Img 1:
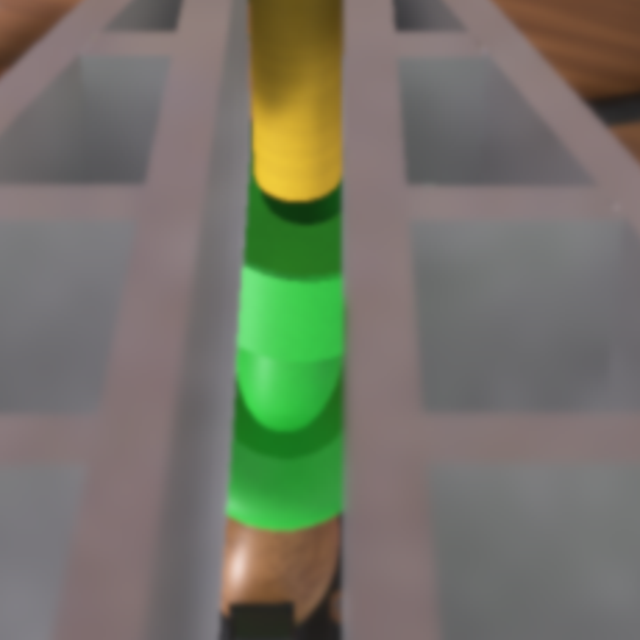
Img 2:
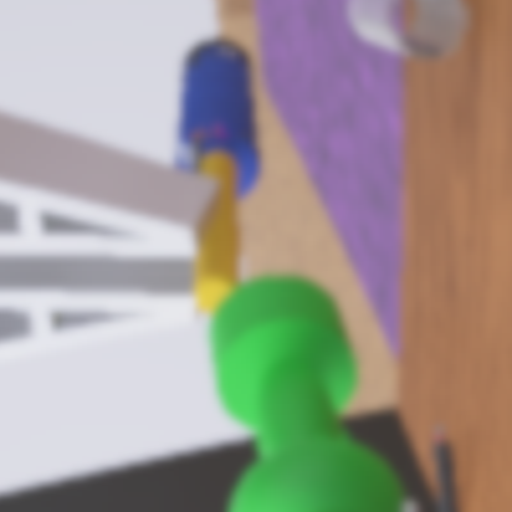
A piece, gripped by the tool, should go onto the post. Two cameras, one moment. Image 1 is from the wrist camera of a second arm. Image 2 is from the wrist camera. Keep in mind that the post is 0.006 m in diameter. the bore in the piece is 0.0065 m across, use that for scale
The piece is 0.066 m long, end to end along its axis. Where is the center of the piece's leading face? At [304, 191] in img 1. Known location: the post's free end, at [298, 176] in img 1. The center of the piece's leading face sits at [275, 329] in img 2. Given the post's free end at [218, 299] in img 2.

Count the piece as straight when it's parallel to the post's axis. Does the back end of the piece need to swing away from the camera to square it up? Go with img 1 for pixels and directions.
No
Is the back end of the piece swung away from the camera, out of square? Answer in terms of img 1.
Yes
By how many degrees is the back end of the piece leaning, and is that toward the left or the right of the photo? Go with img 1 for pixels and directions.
4°, toward the left.
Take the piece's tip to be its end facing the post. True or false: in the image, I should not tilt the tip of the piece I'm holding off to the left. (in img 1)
False
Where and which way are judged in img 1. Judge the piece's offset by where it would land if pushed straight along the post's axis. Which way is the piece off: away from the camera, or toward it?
away
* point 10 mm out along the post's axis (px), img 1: [300, 275]
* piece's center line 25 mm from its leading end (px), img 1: [286, 381]
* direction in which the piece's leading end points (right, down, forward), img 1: [0.10, -0.68, -0.72]
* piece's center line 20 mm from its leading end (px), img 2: [299, 434]
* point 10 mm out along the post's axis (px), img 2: [217, 338]
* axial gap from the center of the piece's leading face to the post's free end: 8 mm
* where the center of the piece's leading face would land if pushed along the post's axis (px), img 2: [272, 297]
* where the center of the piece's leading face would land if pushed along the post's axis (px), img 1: [303, 109]
